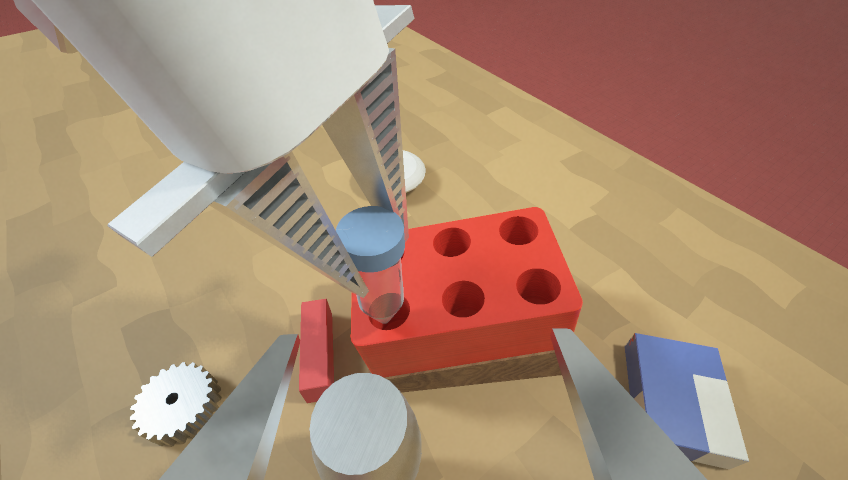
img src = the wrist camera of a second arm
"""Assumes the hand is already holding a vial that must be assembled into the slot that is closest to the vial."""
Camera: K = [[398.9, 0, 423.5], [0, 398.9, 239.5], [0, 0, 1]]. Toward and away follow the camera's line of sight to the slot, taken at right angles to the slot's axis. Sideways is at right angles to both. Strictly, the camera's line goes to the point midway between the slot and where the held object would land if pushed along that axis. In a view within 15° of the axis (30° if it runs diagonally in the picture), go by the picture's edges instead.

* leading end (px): (384, 318)
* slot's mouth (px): (389, 310)
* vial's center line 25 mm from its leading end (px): (380, 297)
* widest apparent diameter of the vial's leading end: 11 px
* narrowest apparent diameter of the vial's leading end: 9 px
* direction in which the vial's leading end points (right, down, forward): [0.01, 0.66, 0.75]
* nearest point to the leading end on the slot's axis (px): (388, 308)
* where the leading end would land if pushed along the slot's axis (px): (385, 320)
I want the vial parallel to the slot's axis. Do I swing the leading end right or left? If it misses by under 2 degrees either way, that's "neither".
right
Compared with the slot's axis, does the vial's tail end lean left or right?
right
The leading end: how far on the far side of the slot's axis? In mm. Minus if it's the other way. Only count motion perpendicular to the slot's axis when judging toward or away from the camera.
-5.7
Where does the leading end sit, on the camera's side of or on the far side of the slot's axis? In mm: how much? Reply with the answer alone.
camera's side, 5.7 mm
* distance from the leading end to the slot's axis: 7.3 mm
